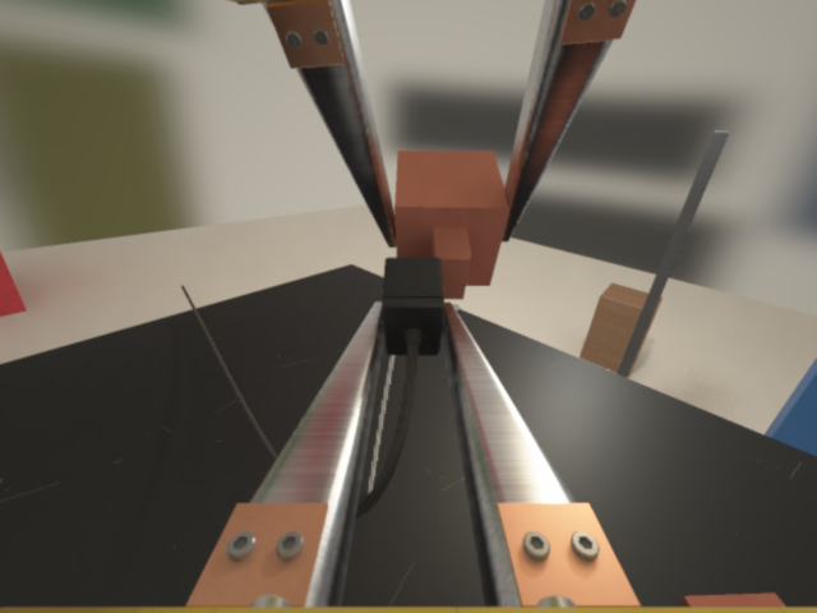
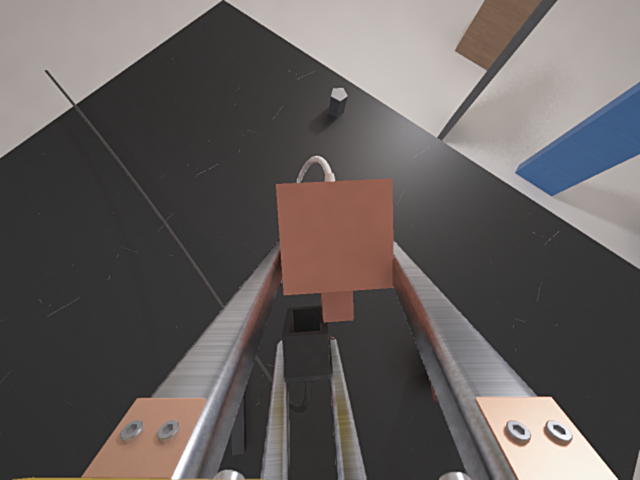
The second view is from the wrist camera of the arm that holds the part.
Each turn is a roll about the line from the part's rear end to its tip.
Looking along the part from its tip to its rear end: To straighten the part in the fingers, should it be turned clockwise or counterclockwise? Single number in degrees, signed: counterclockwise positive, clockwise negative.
+5
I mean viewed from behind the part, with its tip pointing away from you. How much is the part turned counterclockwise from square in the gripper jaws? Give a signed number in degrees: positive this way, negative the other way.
+5
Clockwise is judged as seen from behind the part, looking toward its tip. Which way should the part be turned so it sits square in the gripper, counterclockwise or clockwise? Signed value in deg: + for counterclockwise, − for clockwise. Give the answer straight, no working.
-5
